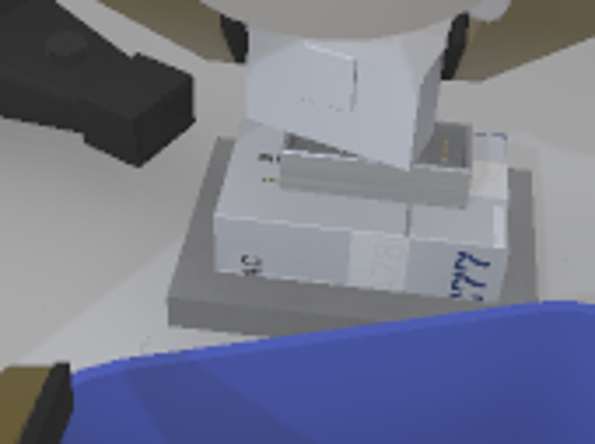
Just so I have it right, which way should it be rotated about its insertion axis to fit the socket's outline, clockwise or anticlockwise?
Anticlockwise

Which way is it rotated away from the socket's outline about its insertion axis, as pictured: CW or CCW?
CW

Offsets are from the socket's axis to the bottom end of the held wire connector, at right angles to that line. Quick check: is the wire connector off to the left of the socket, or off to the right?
It's off to the left.

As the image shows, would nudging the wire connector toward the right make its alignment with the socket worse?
No

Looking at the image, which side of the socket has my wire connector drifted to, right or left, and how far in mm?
Left, 9.0 mm

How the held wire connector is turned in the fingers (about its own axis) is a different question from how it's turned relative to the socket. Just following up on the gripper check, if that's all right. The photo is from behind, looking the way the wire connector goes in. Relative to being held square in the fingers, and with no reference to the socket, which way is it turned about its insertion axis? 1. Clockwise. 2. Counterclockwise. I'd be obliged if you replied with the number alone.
1

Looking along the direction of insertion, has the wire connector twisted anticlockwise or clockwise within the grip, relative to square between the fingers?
clockwise
